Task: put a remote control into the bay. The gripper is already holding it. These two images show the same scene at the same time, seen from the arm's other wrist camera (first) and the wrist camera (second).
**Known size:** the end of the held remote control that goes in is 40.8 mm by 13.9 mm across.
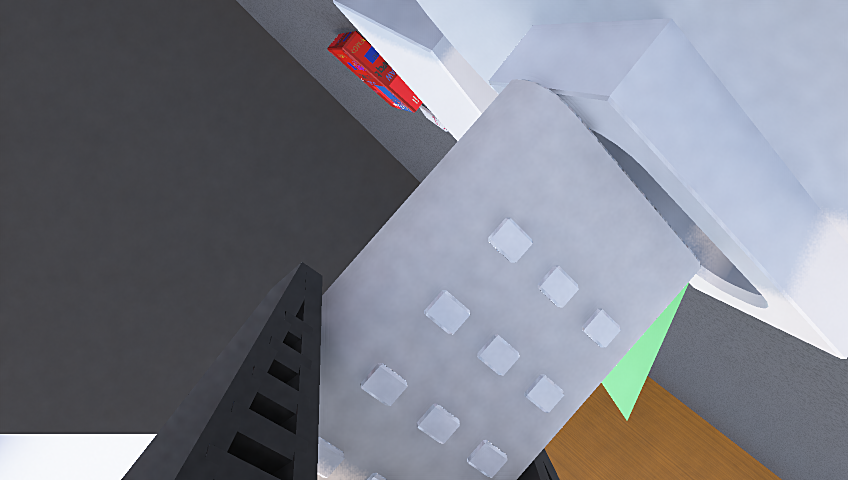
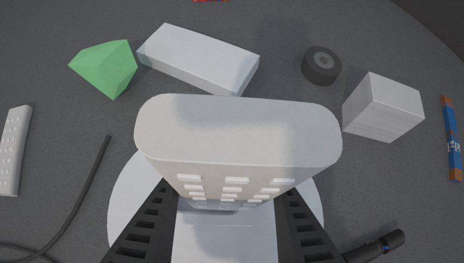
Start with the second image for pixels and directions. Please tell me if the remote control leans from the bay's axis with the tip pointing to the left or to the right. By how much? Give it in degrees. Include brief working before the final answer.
Tip at (222, 198)
50 mm back along its center line: (227, 182)
If it were straight, that would be at (221, 182)
The difference has a component of 6.3 px to the right
At about 2.57 px/mm, that's 6.3 / 2.57 = 2.5 mm
Its rear end leans asin(2.5 / 50) = 3° that way, so its tip points to the left
Answer: left, 3°
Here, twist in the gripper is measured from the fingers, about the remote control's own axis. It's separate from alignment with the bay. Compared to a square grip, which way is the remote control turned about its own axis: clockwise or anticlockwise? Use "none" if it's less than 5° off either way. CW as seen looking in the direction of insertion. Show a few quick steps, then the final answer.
Across its tip, its midline runs from (188, 196) to (256, 199)
Square in the fingers, that would run from (188, 197) to (256, 199)
So it's rolled about 1° clockwise
Answer: none
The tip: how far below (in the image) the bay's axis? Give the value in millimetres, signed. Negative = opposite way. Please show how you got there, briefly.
Tip at (222, 198), bay at (204, 199)
Gap along the axis ≈ 1.1 mm
Pushed straight in, it lands at (222, 199)
Its miss has a component of 0.7 px toward the top of the picture
Scale that way ≈ 1.61 px/mm
Offset = 0.7 / 1.61 = 0.4 mm
Answer: -0.4
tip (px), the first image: (610, 179)
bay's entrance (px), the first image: (662, 219)
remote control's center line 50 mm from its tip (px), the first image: (378, 444)
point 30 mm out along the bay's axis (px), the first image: (535, 376)
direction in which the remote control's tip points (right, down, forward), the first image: [0.66, -0.75, 0.01]
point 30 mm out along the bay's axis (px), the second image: (198, 191)
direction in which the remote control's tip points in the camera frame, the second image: [-0.07, 0.41, 0.91]
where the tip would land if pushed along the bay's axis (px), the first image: (615, 172)
